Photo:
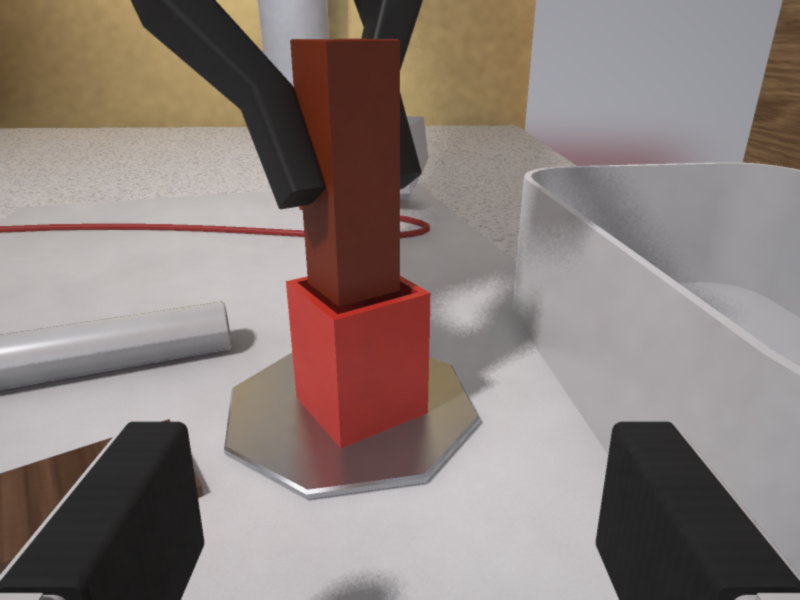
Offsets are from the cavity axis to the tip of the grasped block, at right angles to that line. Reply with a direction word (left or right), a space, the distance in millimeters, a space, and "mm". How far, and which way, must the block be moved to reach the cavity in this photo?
right 0.9 mm
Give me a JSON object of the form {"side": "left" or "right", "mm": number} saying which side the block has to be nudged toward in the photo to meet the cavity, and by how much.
{"side": "right", "mm": 0.9}
